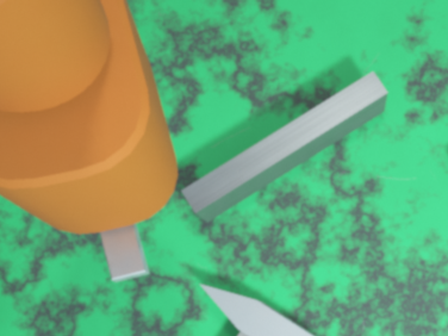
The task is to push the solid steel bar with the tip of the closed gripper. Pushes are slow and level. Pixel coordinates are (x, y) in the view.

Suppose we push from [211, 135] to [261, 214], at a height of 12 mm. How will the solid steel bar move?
It slides, and turns counterclockwise by about 30° (seen from above).
